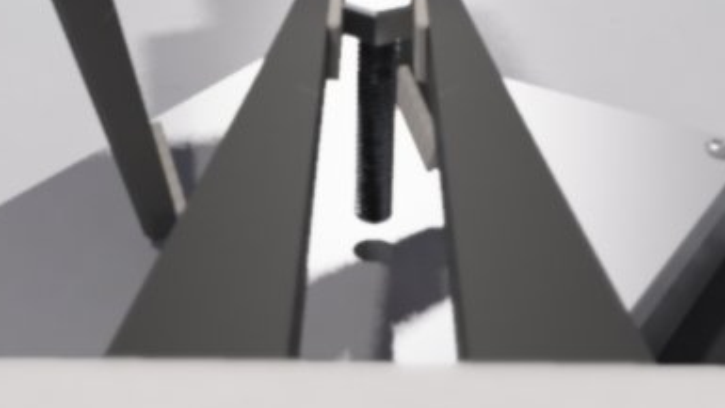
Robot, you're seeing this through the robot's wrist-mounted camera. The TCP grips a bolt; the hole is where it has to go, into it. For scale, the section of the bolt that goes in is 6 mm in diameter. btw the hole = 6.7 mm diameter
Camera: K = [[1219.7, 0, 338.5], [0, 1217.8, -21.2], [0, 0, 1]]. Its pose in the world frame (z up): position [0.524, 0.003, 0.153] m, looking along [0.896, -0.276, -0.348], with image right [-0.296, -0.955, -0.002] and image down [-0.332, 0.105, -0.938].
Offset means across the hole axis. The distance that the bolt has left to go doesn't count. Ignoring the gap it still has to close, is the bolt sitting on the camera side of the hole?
Yes
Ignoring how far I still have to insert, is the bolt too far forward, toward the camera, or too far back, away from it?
It's too far forward.
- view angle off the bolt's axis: 55°
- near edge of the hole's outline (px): (373, 262)
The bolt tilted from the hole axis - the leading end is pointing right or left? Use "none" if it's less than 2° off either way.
none
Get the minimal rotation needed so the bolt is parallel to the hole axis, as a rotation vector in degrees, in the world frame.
[1, 4, 0]
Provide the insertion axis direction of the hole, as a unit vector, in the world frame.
[0.00, 0.00, -1.00]
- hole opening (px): (373, 249)
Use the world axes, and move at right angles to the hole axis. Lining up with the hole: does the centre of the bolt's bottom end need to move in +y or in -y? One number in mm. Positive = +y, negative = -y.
-1.4
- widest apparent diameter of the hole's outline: 45 px
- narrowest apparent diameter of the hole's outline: 25 px
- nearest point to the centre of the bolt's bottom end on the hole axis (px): (374, 200)
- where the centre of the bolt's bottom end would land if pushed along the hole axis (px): (373, 264)
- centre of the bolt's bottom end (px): (373, 214)
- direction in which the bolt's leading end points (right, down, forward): [-0.01, 0.91, 0.42]
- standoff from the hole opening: 8.5 mm
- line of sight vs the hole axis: 57°
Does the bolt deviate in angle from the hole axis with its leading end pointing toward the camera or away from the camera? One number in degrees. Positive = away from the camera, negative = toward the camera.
4
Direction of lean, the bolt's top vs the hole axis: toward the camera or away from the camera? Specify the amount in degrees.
toward, 4°
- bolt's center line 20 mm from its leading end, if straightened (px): (374, 88)
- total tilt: 4°
